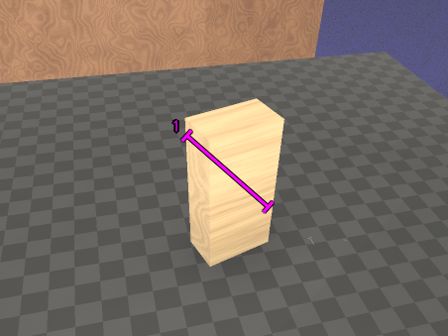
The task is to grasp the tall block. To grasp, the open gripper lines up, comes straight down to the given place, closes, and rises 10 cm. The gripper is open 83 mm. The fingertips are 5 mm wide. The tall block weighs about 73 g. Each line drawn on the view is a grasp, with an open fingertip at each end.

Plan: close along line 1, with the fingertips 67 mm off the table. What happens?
It's held firmly, and lifts cleanly.
